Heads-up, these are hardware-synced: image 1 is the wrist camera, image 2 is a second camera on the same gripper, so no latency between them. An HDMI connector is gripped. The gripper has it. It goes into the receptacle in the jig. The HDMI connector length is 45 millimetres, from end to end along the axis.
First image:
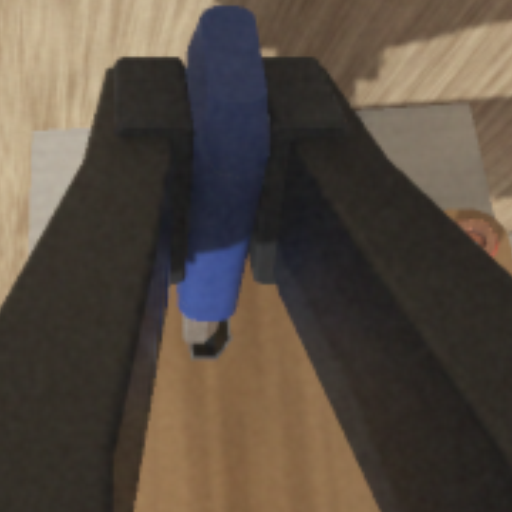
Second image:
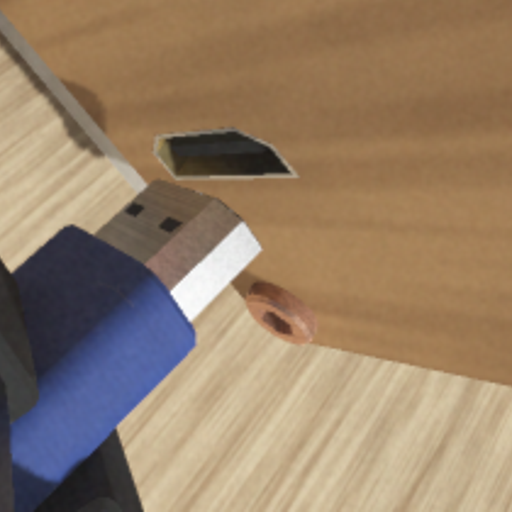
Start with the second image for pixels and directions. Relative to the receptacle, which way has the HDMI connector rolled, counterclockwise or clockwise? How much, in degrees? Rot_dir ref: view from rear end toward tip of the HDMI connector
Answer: 0°
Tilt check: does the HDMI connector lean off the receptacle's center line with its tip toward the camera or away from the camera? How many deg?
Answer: toward, 9°
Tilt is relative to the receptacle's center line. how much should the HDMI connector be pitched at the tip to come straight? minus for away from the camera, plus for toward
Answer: -9°
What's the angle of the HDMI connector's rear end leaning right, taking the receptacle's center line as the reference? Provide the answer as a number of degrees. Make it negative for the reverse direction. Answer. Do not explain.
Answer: -13
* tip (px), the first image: x=197, y=298
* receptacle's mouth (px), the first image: x=208, y=305
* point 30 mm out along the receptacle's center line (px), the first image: x=206, y=227
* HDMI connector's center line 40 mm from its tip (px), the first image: x=227, y=87
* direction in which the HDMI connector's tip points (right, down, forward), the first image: [0.00, 0.65, 0.76]
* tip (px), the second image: x=199, y=206
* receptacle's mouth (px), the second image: x=212, y=155
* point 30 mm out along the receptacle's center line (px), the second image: x=24, y=455
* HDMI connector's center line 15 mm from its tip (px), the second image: x=75, y=322
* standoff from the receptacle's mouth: 5 mm
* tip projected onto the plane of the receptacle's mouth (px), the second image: x=223, y=165
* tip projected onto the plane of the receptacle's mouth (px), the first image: x=198, y=308
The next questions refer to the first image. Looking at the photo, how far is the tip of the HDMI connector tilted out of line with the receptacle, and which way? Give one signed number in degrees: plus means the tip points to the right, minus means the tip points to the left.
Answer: -6°
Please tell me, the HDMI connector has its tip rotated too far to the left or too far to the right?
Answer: Too far to the left.
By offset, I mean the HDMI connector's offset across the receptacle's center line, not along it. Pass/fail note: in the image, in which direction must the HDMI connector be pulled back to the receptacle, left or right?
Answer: Right
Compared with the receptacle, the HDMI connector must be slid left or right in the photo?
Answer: Right
